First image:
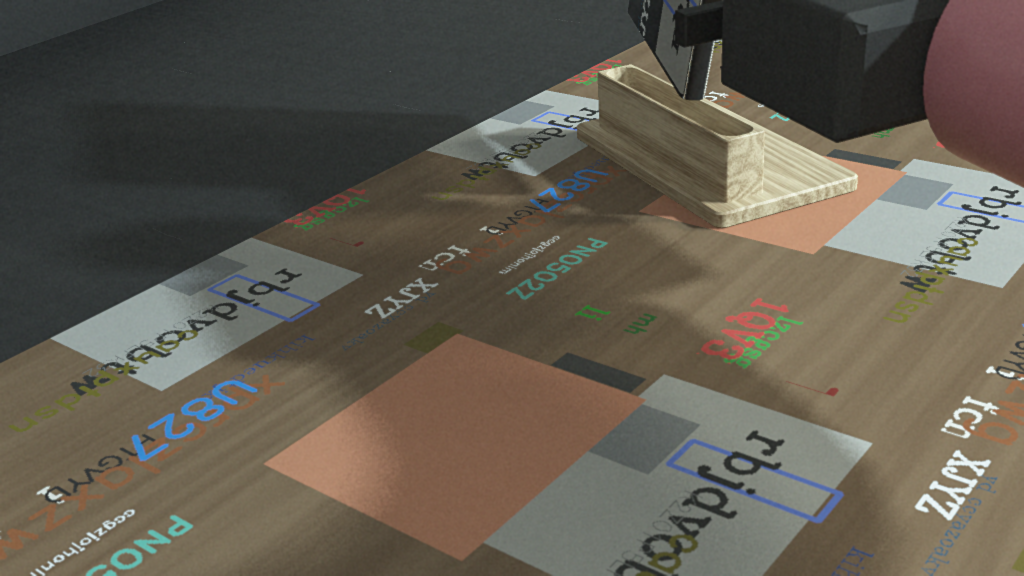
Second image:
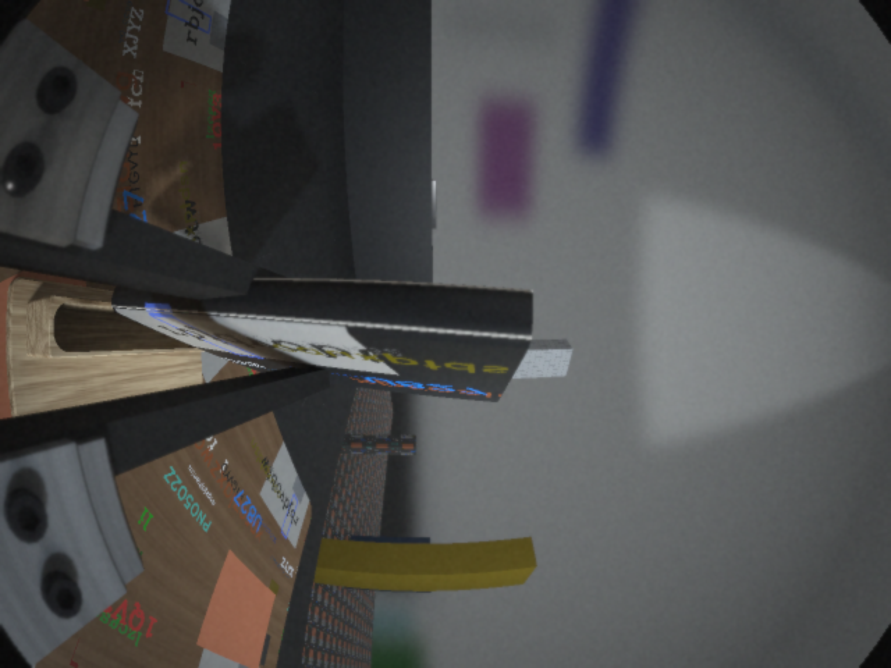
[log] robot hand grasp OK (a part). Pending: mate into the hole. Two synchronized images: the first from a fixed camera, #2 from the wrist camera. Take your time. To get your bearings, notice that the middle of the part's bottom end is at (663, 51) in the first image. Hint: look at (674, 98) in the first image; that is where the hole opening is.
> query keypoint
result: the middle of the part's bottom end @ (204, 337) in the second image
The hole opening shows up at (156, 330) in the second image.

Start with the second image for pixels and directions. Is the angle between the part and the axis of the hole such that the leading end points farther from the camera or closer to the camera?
farther
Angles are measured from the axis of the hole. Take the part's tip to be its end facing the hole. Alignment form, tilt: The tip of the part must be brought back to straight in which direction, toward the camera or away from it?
The tip must be brought back 9° toward the camera.
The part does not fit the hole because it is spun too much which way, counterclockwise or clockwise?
clockwise
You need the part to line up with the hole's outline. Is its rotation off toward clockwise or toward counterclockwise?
It's off toward clockwise.
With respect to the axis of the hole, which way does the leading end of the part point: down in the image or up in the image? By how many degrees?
5° up
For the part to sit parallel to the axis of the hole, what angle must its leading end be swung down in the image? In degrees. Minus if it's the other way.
5
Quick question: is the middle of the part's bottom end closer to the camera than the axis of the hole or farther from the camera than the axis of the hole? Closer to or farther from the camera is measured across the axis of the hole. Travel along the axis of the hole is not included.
farther
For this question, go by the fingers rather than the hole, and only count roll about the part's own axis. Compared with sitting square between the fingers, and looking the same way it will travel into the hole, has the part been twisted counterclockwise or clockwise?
clockwise
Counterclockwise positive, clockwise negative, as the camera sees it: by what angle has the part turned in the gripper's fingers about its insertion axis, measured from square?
-17°
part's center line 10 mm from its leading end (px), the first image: (667, 27)
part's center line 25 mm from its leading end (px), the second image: (249, 343)
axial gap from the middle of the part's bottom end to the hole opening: 15.2 mm
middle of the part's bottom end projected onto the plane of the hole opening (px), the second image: (178, 338)
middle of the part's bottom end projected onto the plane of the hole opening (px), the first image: (663, 88)
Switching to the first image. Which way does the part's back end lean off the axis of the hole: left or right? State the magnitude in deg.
9° right
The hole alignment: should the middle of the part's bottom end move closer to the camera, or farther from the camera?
closer
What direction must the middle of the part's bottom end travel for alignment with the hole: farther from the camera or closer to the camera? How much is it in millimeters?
12.3 mm closer
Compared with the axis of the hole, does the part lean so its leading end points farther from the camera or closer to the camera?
farther
